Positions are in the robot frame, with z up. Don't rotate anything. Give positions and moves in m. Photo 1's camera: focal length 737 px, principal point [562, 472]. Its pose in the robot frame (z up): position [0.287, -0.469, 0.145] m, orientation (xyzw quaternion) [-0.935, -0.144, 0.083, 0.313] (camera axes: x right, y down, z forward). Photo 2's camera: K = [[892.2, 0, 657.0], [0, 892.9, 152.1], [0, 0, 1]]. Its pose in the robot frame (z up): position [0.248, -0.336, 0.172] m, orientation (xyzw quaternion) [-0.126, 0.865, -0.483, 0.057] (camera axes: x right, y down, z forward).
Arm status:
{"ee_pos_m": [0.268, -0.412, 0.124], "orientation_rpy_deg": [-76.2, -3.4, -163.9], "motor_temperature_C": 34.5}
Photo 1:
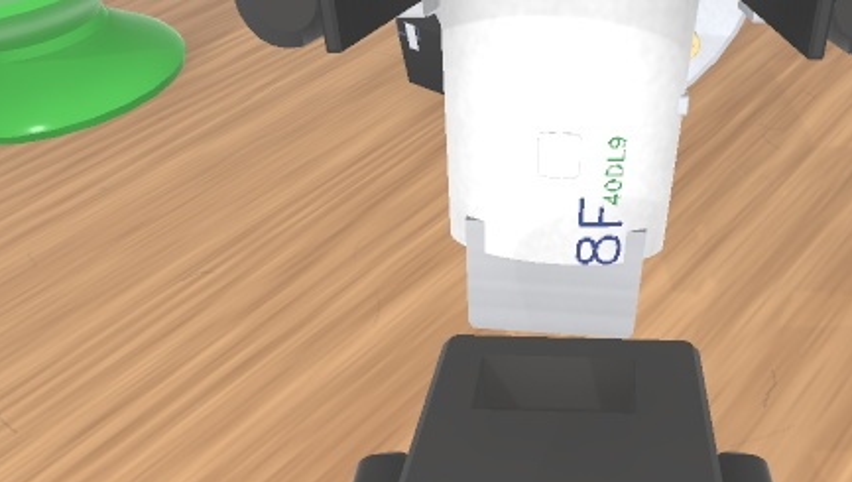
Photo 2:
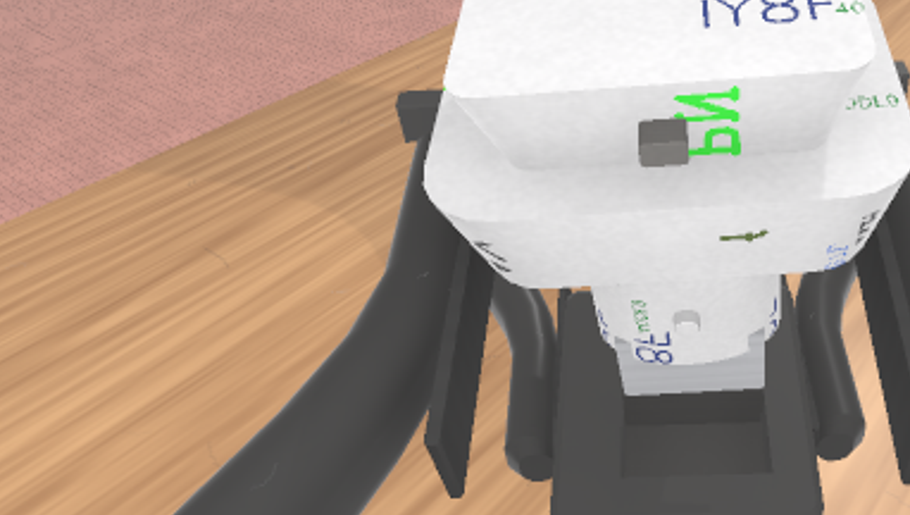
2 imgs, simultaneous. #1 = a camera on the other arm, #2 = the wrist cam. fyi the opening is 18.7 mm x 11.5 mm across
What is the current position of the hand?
[0.268, -0.412, 0.124]

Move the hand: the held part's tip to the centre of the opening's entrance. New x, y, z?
[0.267, -0.411, 0.112]

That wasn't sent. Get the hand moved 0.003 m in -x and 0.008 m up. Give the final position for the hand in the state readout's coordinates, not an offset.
[0.265, -0.412, 0.132]
